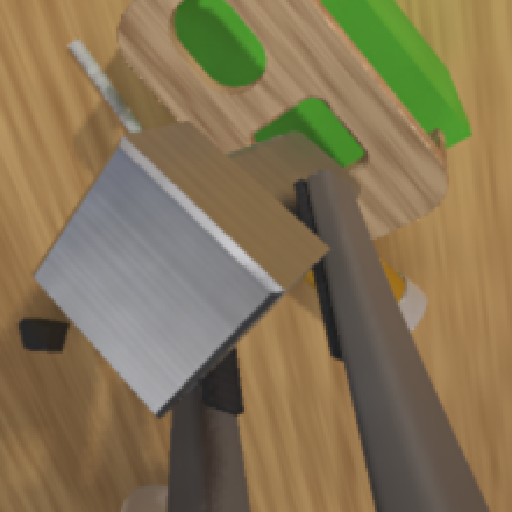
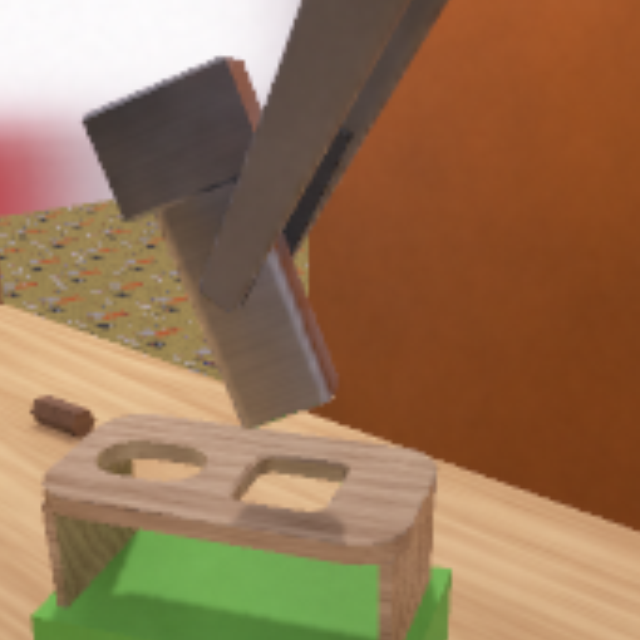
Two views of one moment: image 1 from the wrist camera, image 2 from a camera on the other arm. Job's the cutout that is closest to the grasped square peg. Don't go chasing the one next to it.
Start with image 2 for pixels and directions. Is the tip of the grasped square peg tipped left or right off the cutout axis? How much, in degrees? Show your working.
Tip at [291, 402]
50 mm back along its center line: [205, 186]
If it were straight, that would be at [284, 175]
The difference has a component of 81.3 px left
At about 4.88 px/mm, that's 81.3 / 4.88 = 16.7 mm
Its back end leans asin(16.7 / 50) = 20° that way, so its tip points right
Answer: 20° right
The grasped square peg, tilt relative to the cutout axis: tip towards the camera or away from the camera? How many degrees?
10° towards
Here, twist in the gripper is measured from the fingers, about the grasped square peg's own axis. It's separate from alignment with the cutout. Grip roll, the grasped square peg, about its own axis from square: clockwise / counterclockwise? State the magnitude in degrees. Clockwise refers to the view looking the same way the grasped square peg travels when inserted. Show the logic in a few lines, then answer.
Across its tip, its midline runs from [248, 417] to [335, 387]
Square in the fingers, that would run from [251, 413] to [332, 391]
So it's rolled about 18° counterclockwise
Answer: 18° counterclockwise
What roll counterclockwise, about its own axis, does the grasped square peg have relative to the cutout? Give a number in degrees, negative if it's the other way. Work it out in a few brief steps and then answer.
Across its tip, its midline runs from [248, 417] to [335, 387]
Matched to the cutout, that would run from [251, 413] to [332, 391]
So it's rolled about 17° counterclockwise
Answer: 17
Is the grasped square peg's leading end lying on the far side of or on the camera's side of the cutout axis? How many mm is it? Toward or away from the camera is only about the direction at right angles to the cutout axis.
0.3 mm to the far side
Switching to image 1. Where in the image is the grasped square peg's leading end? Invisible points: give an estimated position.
[299, 190]
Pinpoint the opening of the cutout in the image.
[305, 150]
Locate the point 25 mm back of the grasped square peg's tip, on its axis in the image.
[259, 213]
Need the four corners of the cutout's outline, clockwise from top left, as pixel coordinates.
[244, 141], [315, 93], [370, 161], [297, 202]
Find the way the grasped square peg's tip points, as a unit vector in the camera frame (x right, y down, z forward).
[0.56, -0.19, 0.81]
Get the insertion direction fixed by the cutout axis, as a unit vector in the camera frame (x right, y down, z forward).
[0.36, -0.51, 0.79]
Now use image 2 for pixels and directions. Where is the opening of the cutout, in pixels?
[289, 480]
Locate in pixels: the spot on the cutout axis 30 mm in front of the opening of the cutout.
[286, 360]
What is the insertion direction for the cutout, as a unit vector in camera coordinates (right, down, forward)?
[0.03, 0.87, 0.48]
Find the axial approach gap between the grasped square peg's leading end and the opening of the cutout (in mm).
19.6
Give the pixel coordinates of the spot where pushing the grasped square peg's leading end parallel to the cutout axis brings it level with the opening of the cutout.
[293, 479]
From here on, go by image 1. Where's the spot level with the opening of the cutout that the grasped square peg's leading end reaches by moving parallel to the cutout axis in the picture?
[309, 151]
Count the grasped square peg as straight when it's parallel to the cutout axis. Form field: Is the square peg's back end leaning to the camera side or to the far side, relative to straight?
The back end leans 16° to the camera side.
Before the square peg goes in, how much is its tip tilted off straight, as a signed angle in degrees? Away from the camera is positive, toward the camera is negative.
+16°
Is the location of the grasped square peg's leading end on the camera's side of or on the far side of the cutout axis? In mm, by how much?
0.0 mm
